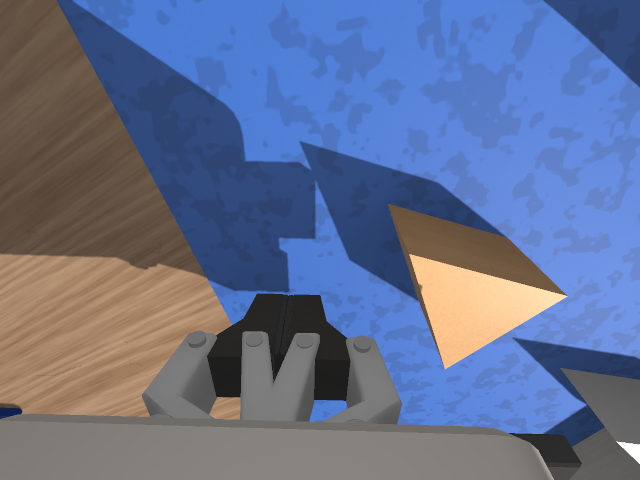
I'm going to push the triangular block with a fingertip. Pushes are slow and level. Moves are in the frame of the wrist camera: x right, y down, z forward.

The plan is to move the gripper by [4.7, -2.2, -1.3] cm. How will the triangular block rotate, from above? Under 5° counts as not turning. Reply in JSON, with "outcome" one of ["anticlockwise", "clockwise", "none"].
{"outcome": "clockwise"}

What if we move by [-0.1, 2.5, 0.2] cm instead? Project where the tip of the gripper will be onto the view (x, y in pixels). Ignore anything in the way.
[287, 384]

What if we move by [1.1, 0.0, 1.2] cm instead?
[321, 307]
